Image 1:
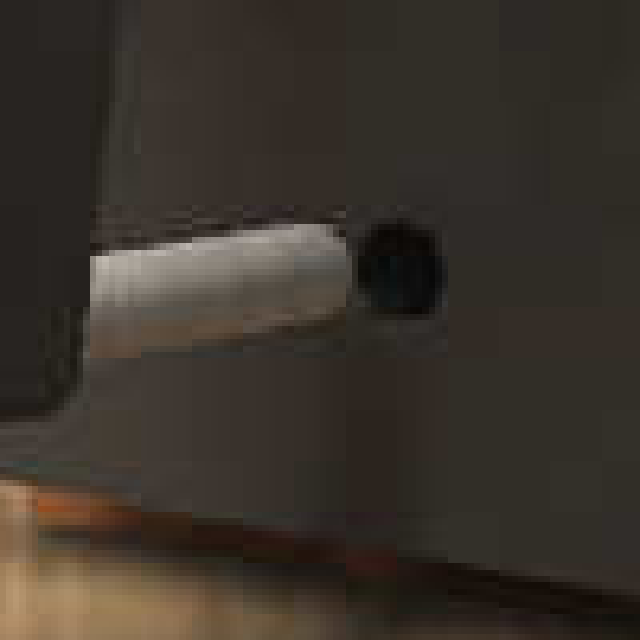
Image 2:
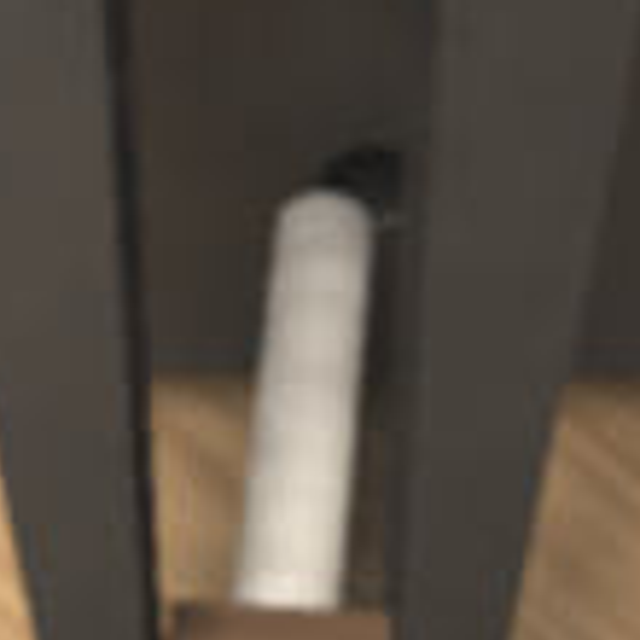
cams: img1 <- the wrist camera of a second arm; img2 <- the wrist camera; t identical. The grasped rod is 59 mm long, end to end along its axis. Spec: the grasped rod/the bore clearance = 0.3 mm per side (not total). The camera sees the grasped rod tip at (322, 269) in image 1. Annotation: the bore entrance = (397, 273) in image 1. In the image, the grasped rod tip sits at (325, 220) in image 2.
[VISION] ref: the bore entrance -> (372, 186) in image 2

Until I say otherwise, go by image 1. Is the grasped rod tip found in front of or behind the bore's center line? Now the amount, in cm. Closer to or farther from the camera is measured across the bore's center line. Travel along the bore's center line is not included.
behind, 0.33 cm
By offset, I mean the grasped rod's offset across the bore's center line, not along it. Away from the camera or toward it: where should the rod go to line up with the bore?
Toward it
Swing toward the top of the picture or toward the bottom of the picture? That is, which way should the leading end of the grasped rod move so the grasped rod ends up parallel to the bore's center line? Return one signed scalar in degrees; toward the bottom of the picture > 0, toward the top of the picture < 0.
+1
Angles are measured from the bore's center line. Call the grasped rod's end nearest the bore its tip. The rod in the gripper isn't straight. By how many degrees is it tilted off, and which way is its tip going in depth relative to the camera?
5°, tip toward the camera
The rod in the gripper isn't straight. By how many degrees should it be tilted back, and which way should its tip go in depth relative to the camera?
5°, tip away from the camera
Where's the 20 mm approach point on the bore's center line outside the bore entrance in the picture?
(219, 302)
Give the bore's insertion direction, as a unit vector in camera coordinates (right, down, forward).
[0.51, -0.06, 0.86]
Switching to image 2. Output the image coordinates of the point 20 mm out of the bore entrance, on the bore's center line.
(379, 377)
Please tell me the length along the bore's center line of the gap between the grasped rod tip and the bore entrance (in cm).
0.42 cm
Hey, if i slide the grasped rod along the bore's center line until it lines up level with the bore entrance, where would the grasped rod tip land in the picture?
(325, 183)
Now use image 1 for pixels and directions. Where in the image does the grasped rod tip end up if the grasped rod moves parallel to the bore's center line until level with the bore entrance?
(358, 263)
